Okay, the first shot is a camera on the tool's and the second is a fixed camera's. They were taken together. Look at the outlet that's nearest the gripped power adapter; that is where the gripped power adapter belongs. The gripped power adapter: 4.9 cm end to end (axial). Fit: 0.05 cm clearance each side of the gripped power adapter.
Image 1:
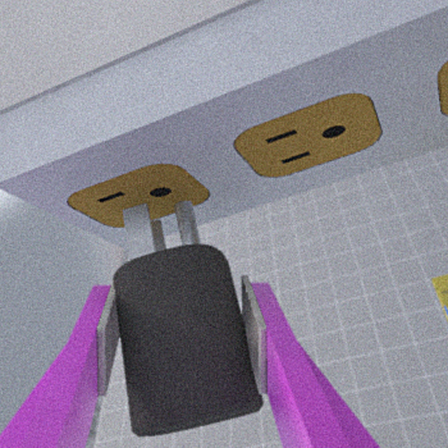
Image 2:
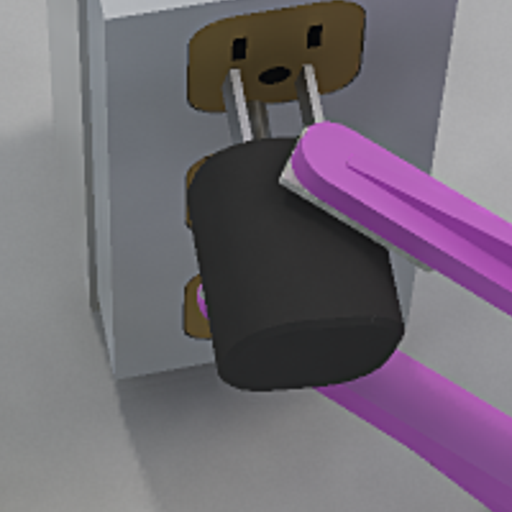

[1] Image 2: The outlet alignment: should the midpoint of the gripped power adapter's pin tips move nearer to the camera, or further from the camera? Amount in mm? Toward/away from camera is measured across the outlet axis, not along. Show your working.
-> Image 2: tip at (259, 88), outlet at (275, 58)
Image 1: tip at (161, 209), outlet at (140, 199)
Let g be the gap along the axis, d the offset away from image 2's camera, and s the offset to the right in image 2
s ≈ -3.9 mm
In image 2 it looks 4.2 mm out along the axis: 0.88 g + 0.48 d = 4.2
In image 1 it looks 5.0 mm across the axis (right is positive): 0.82 d - 0.57 s = 5.0
Solving: g = 2.9 mm, d = 3.4 mm
Answer: Nearer, 3.4 mm
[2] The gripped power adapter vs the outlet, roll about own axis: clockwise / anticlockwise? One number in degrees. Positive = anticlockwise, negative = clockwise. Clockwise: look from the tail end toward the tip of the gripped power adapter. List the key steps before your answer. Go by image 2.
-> Across its tip, its midline runs from (218, 90) to (299, 86)
Matched to the outlet, that would run from (217, 94) to (301, 82)
So it's rolled about 11° clockwise
Answer: -11
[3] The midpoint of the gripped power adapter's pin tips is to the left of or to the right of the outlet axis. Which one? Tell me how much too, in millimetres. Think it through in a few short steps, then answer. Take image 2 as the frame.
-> Tip at (259, 88), outlet at (275, 58)
Gap along the axis ≈ 3.0 mm
Pushed straight in, it lands at (255, 72)
Its miss has a component of 23.1 px to the left
Scale that way ≈ 5.99 px/mm
Offset = 23.1 / 5.99 = 3.9 mm
Answer: Left, 3.9 mm
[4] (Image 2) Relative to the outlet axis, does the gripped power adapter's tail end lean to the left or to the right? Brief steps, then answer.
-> Tip at (259, 88)
30 mm back along its center line: (291, 252)
If it were straight, that would be at (297, 248)
The difference has a component of 6.1 px to the left
At about 6.18 px/mm, that's 6.1 / 6.18 = 1.0 mm
Its tail end leans asin(1.0 / 30) = 2° that way, so its tip points to the right
Answer: Left
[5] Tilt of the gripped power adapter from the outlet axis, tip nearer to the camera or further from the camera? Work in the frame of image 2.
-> Nearer
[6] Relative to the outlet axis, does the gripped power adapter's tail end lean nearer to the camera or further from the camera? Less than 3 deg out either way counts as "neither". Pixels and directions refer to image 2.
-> neither
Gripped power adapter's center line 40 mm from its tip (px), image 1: (192, 378)
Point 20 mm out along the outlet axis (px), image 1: (149, 275)
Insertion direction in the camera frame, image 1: [-0.14, -0.81, 0.56]
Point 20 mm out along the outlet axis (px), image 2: (301, 163)
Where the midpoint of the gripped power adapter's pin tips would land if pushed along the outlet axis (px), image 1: (159, 198)
